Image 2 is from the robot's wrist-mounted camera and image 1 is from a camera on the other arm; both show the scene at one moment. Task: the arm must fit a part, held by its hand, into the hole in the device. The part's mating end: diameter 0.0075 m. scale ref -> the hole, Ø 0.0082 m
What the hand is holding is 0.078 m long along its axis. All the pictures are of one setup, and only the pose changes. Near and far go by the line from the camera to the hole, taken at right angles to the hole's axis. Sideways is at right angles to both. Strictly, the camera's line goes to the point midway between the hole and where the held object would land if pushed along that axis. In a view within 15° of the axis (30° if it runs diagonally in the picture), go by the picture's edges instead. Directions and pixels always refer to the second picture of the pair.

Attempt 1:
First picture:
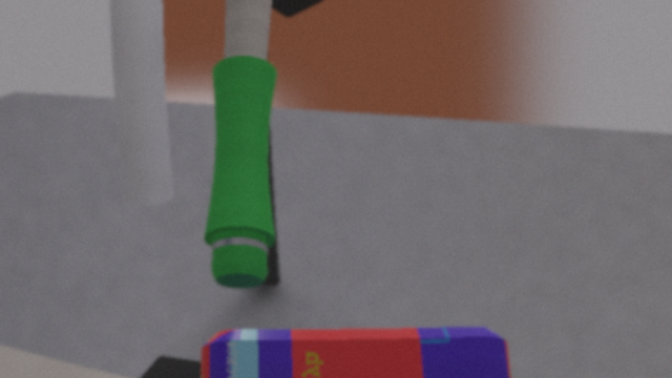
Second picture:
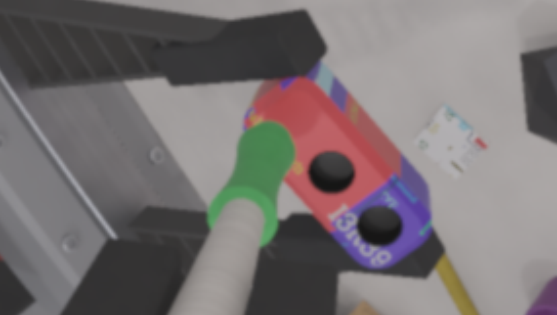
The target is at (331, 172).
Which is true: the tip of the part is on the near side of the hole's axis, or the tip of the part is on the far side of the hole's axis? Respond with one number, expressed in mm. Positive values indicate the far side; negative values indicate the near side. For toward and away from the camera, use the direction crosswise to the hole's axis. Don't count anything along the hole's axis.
-6.5

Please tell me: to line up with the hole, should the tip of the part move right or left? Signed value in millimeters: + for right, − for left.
11.7

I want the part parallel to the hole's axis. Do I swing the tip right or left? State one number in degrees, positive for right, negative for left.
0

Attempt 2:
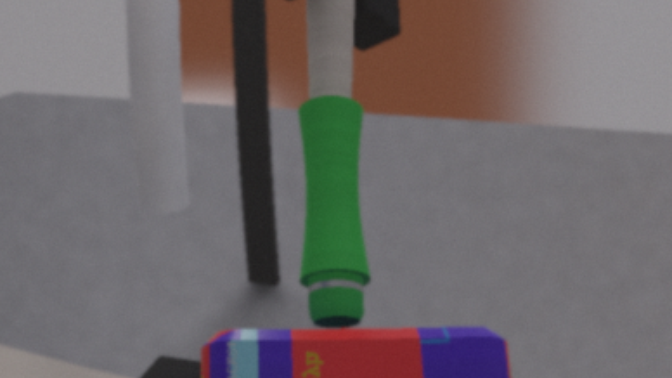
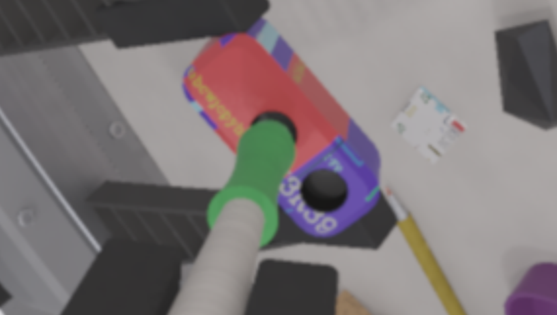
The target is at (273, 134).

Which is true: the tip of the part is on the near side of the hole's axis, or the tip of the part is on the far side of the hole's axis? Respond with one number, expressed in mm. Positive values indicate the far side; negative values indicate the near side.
-0.1

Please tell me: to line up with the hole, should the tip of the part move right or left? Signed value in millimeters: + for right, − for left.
0.1

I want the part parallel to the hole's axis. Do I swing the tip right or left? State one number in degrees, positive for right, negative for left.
0

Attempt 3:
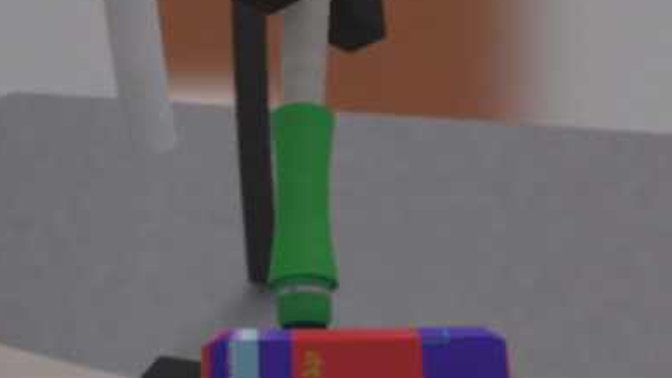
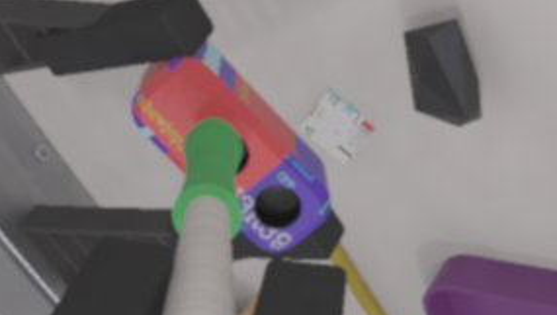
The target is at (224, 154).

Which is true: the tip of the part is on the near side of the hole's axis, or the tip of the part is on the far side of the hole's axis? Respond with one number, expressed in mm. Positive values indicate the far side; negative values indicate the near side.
-4.3

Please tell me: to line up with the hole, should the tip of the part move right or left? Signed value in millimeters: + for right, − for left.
2.2

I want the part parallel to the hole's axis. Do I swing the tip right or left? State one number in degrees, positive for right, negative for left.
1

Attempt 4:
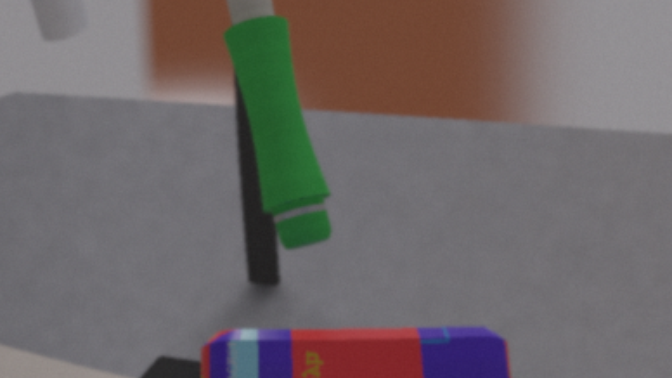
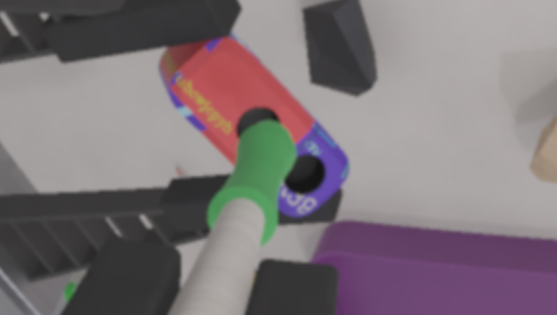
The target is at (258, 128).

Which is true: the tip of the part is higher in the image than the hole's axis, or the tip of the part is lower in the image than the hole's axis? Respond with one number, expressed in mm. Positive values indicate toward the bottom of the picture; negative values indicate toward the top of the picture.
-3.7

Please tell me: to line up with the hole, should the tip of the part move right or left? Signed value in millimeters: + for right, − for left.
1.2

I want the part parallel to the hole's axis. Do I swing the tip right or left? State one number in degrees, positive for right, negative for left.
-21

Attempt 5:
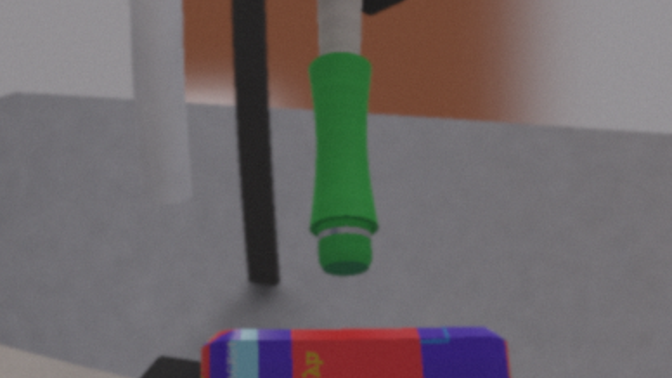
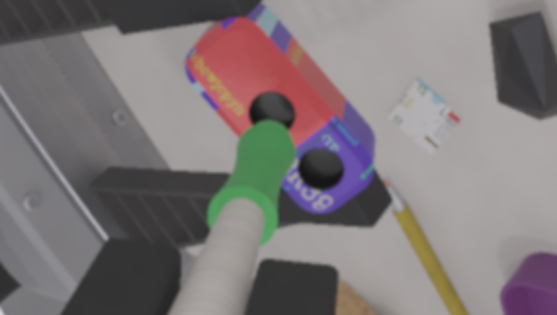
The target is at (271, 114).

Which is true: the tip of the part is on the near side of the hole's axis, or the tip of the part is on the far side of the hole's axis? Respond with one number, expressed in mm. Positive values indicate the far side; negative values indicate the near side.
0.5

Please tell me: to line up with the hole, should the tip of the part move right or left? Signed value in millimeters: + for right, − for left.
-1.3

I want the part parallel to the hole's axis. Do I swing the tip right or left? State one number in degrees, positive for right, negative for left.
0

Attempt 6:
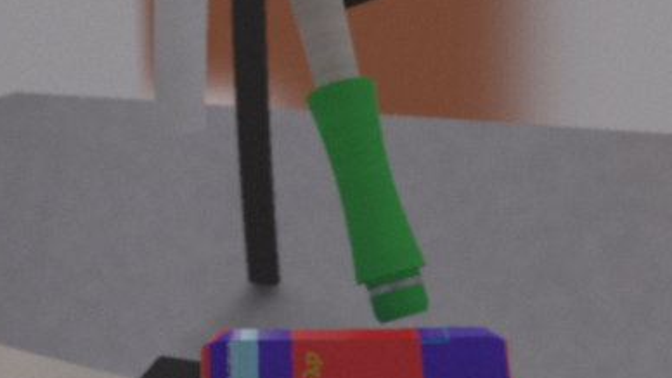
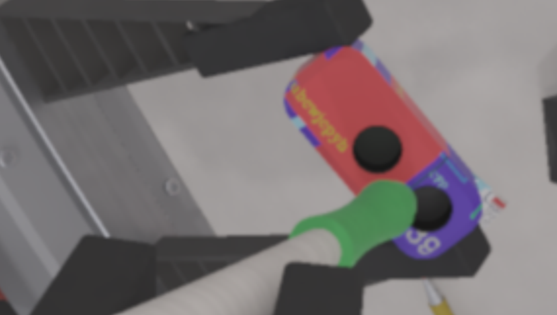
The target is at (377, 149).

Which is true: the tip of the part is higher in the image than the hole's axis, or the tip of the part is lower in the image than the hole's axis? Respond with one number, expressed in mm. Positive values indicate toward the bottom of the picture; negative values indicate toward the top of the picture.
8.4

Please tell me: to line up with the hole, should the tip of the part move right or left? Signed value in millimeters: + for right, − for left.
-3.4

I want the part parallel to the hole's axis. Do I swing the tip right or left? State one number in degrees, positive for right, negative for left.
-20
